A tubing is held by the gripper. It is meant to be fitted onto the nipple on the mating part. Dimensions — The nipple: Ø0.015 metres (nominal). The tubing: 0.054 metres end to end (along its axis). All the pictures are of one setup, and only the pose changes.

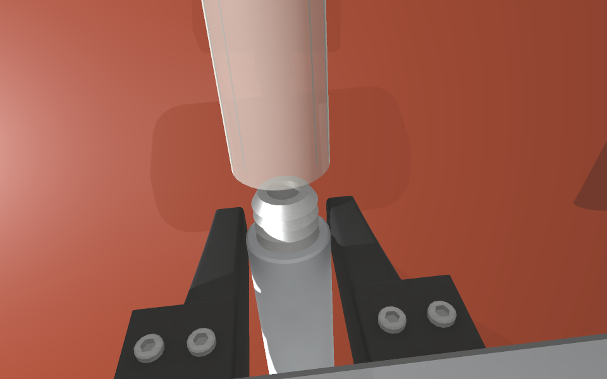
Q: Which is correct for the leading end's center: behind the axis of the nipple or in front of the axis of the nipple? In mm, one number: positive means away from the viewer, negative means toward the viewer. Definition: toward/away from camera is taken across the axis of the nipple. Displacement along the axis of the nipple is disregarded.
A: 0.0
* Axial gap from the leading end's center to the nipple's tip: 6.6 mm

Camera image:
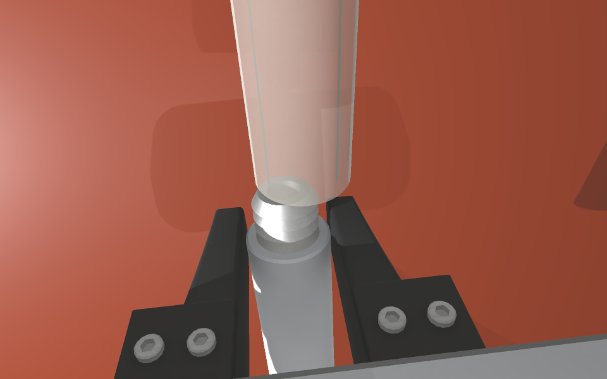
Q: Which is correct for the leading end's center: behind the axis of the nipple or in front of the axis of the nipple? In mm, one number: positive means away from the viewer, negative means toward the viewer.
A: 0.5
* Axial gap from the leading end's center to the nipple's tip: 2.9 mm

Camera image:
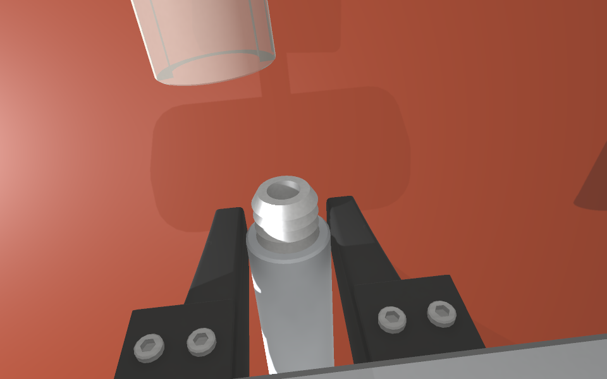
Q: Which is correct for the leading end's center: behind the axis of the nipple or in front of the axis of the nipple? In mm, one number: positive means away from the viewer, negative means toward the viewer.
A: -3.5
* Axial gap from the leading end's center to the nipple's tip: 29.6 mm

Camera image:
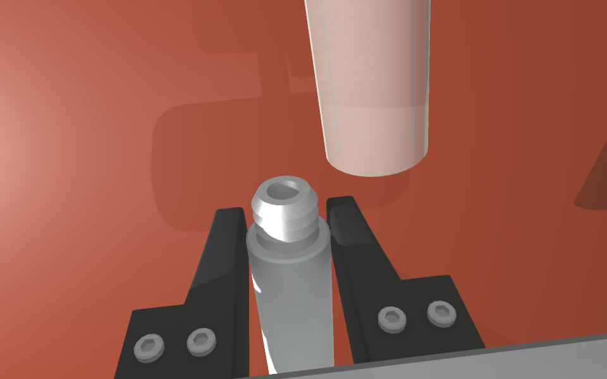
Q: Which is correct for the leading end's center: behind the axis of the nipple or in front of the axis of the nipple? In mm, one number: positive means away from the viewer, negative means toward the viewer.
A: 0.9
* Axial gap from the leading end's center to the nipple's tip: 8.7 mm

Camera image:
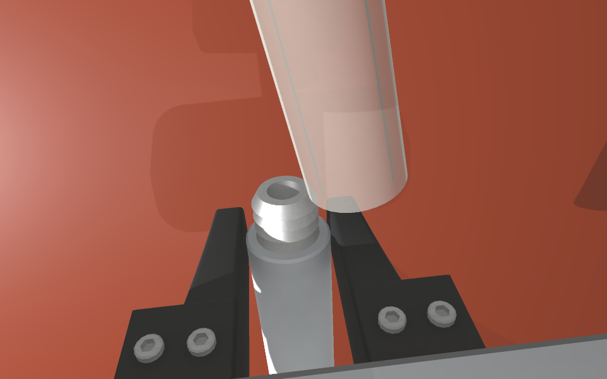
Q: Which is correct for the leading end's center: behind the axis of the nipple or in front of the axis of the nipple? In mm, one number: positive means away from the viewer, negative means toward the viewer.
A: -3.5
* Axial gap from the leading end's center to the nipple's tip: 3.6 mm

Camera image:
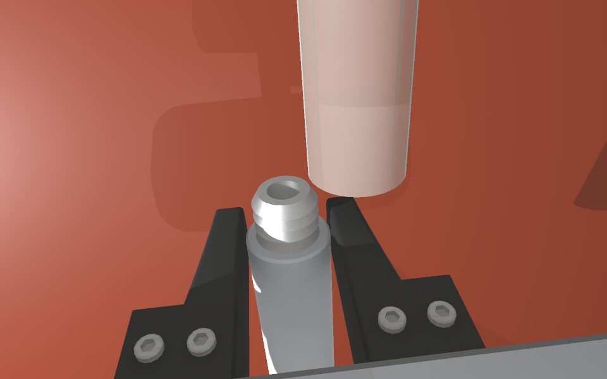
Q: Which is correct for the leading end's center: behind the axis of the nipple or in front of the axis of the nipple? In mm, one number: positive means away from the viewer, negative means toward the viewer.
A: 0.5
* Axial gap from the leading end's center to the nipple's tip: 3.5 mm

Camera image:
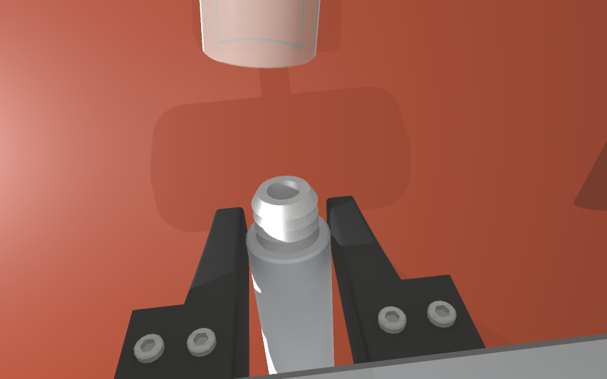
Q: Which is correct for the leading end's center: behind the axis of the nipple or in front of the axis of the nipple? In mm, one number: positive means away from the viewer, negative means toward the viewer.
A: 2.4
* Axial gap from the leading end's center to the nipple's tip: 29.6 mm

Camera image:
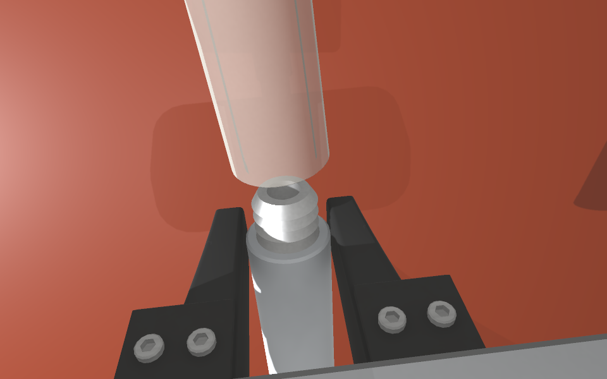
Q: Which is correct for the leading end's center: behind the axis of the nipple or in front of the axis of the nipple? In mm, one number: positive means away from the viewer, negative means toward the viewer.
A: 0.1
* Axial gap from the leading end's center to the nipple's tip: 7.7 mm
